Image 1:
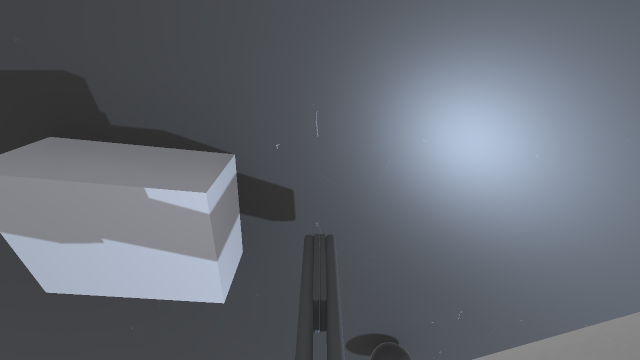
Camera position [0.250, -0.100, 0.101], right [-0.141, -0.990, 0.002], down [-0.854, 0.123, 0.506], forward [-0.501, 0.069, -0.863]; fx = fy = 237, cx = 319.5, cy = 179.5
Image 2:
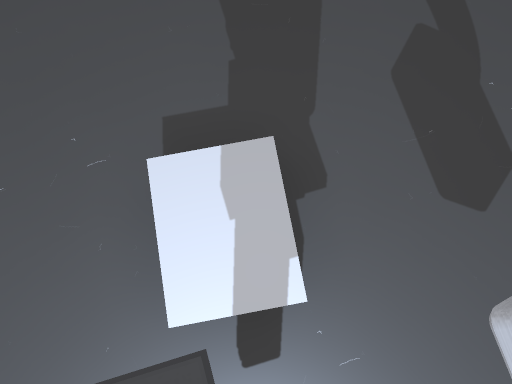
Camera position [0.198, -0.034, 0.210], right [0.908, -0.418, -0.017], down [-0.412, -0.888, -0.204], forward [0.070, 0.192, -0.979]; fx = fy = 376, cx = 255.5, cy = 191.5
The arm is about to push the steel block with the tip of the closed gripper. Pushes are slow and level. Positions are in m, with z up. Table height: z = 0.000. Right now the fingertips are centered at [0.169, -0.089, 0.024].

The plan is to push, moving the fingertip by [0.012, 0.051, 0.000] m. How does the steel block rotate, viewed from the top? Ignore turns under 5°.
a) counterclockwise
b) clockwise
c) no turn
c

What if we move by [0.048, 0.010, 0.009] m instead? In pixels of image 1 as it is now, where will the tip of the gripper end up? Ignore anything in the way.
[267, 170]
